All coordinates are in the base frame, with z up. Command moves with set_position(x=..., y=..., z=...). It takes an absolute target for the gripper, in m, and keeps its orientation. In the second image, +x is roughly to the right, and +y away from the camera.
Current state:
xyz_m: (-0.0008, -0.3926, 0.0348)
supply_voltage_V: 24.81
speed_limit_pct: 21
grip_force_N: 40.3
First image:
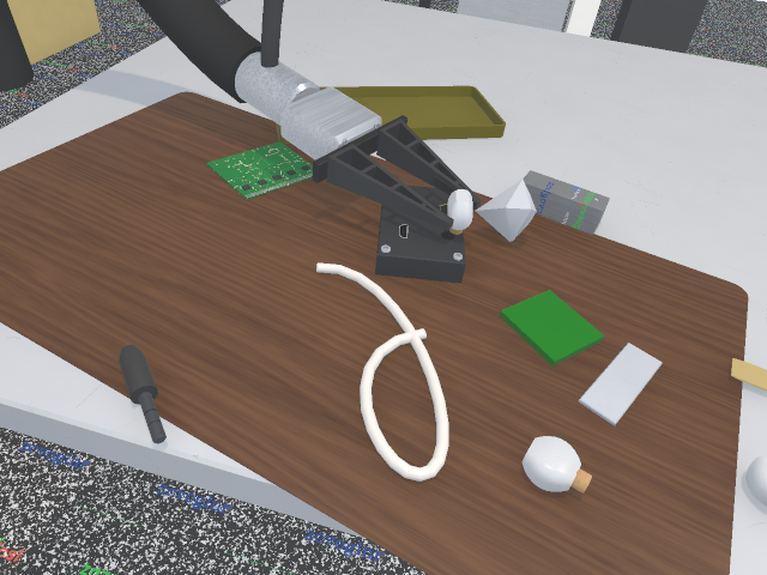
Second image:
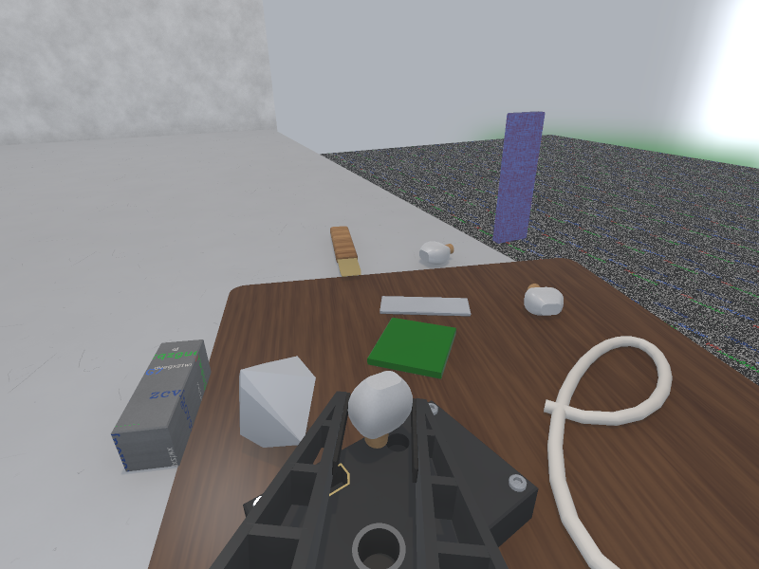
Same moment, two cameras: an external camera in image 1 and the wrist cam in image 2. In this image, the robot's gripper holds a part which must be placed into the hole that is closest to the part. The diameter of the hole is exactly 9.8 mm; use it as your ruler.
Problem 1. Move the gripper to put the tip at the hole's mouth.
set_position(x=0.0082, y=-0.3932, z=0.0341)

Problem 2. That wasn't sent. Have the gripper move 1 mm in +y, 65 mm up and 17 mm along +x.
set_position(x=0.0162, y=-0.3916, z=0.0998)
